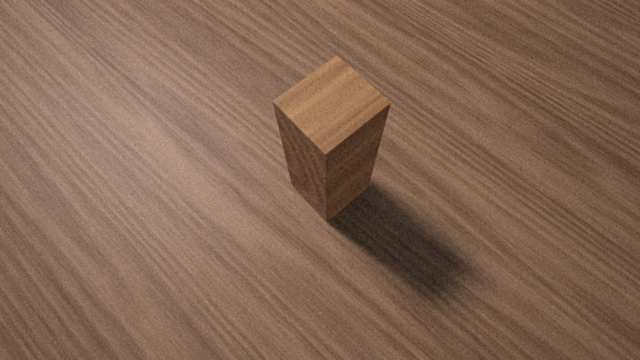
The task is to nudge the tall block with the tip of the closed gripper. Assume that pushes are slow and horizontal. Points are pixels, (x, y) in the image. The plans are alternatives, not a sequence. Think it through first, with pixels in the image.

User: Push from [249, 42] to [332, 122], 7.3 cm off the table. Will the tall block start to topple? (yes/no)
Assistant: Center of mass: [330, 152]
The push is 7.3 cm up, and the edge of the base is 1.6 cm past the center of mass.
Tipping takes table friction over about 0.2, and most tables have more.
Answer: yes

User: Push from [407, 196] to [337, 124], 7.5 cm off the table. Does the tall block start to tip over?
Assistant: Center of mass: [330, 152]
The push is 7.5 cm up, and the edge of the base is 1.6 cm past the center of mass.
Tipping takes table friction over about 0.2, and most tables have more.
Answer: Yes
